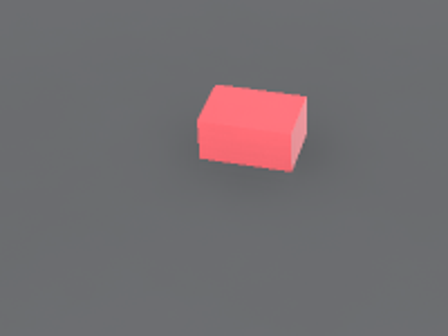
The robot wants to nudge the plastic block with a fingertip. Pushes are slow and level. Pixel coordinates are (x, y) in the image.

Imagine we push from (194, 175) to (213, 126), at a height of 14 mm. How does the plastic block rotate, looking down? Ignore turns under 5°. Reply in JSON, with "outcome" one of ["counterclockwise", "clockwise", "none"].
{"outcome": "clockwise"}
